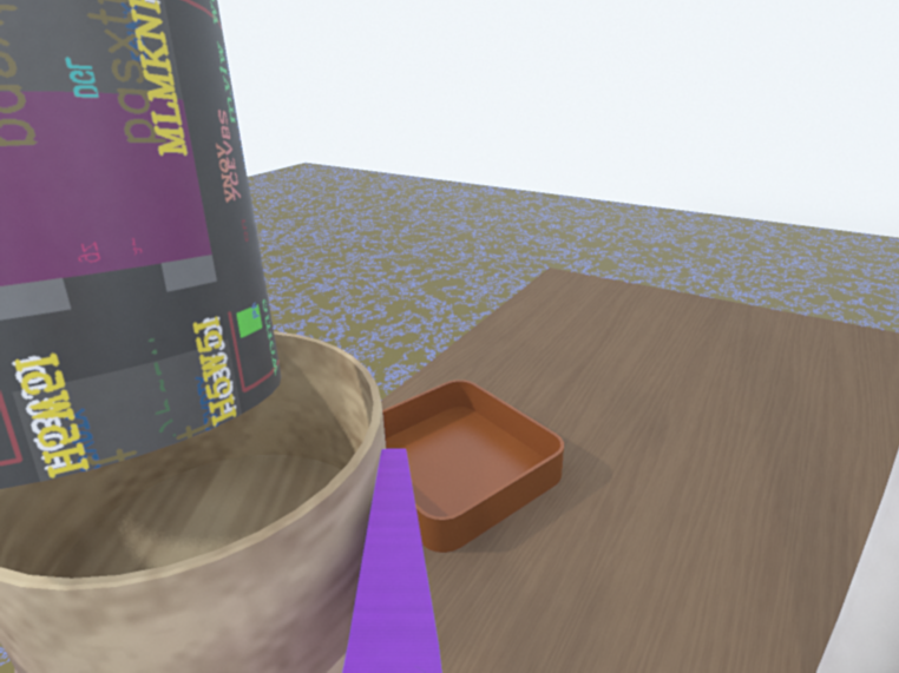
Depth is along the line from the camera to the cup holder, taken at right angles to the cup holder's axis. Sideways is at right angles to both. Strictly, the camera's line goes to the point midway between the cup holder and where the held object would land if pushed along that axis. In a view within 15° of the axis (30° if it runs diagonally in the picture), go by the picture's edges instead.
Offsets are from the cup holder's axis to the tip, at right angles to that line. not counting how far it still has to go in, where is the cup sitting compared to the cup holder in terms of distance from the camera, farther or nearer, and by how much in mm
nearer, 2 mm

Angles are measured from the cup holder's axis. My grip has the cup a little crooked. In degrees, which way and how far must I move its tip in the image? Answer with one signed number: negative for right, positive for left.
-3°

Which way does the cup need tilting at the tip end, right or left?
Right

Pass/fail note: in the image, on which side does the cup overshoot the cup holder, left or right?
Left

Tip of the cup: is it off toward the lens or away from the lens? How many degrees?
Toward the lens, 16°
